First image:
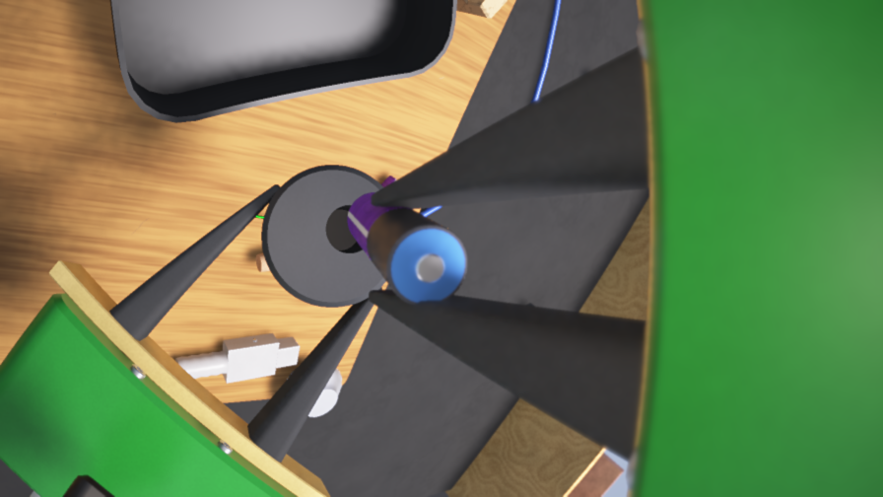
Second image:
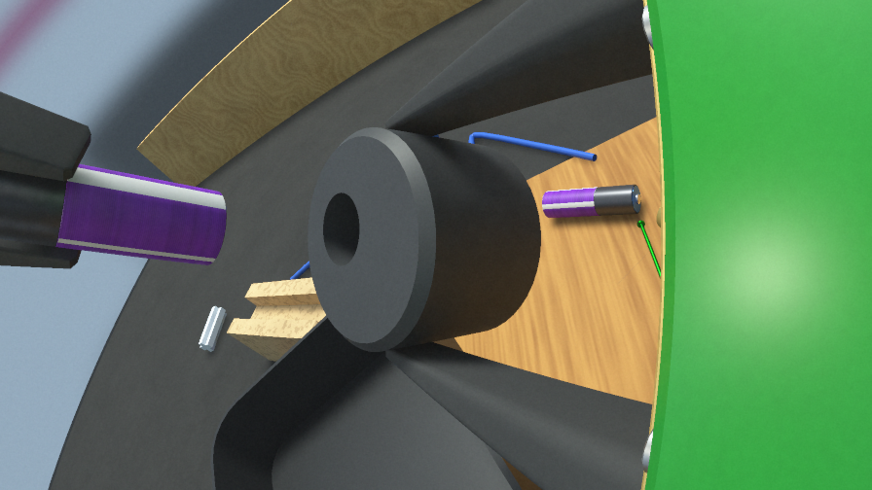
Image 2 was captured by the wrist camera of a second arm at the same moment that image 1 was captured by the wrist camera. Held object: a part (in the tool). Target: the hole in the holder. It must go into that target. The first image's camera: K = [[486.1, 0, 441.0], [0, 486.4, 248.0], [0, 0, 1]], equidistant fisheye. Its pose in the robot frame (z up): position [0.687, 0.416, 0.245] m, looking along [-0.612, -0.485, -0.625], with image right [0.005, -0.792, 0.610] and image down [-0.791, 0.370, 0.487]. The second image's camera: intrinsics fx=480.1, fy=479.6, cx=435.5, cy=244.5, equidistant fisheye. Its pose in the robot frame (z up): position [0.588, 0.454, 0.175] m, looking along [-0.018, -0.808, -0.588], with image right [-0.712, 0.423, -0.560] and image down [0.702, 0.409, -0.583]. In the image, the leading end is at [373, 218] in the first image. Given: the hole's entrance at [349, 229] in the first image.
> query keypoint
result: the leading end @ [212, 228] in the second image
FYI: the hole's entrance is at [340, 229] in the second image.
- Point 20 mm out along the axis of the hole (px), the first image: [359, 228]
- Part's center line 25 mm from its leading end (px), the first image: [395, 237]
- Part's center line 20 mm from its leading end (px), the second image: [113, 212]
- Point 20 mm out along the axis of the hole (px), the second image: [250, 229]
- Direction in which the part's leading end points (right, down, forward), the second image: [0.65, 0.12, 0.75]
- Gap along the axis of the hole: 0.0266 m
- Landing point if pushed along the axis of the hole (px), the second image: [331, 228]
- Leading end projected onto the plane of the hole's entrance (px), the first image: [358, 221]

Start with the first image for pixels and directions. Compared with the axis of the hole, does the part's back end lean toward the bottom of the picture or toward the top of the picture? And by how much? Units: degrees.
11° down

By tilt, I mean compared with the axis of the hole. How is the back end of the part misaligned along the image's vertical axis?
Tilted down

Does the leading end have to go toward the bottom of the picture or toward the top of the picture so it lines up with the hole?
Down

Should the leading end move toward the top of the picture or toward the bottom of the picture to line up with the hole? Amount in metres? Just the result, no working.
0.0025 m down

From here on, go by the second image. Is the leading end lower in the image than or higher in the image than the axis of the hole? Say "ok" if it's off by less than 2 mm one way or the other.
ok
